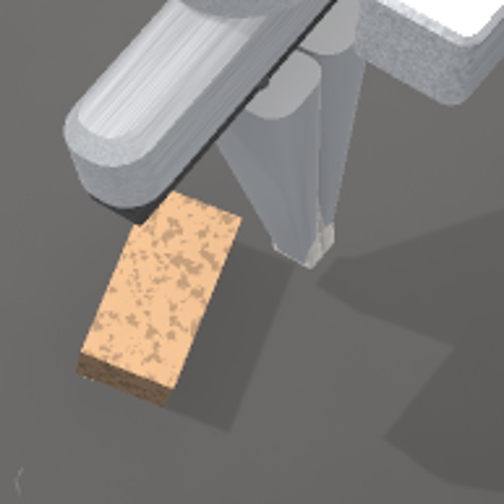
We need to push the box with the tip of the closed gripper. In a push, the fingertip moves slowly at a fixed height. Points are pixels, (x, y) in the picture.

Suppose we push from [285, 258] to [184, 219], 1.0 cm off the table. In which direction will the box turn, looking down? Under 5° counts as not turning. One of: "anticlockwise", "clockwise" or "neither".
anticlockwise
